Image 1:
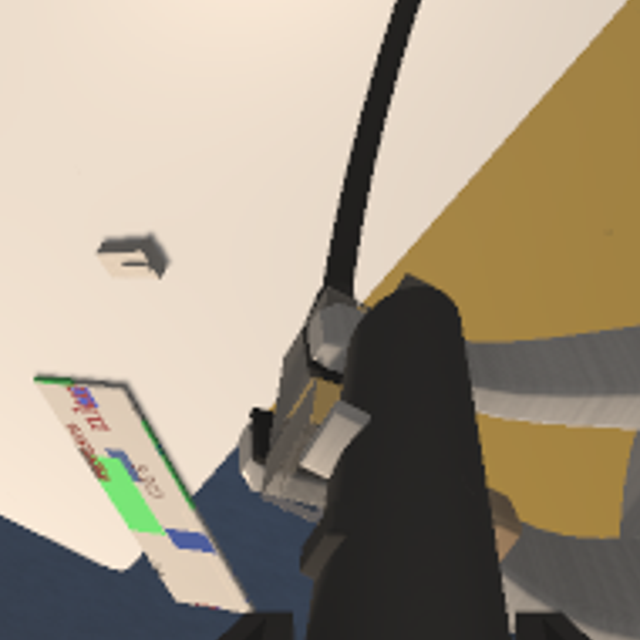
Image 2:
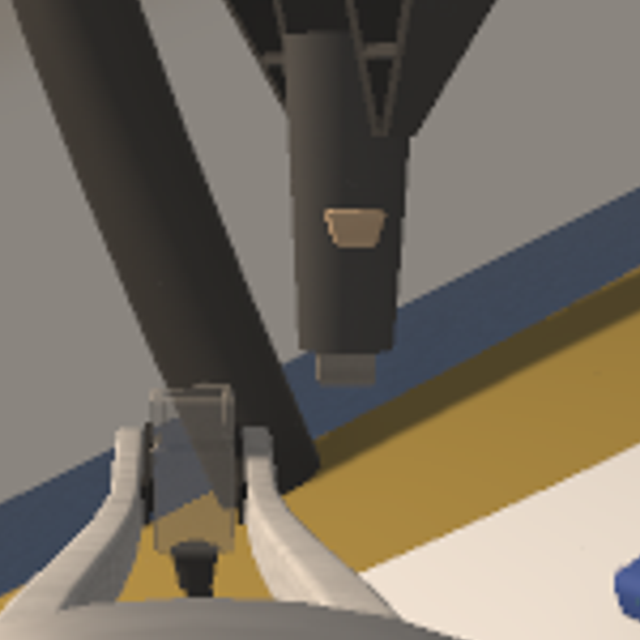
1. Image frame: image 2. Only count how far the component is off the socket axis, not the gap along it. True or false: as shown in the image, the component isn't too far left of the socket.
True

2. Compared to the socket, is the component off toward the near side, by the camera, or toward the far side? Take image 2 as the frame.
Toward the far side, 3.8 mm.

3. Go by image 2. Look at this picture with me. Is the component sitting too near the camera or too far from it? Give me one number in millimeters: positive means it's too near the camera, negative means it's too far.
-3.8 mm

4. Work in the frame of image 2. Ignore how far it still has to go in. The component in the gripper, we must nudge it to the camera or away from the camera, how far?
To the camera, 3.8 mm.
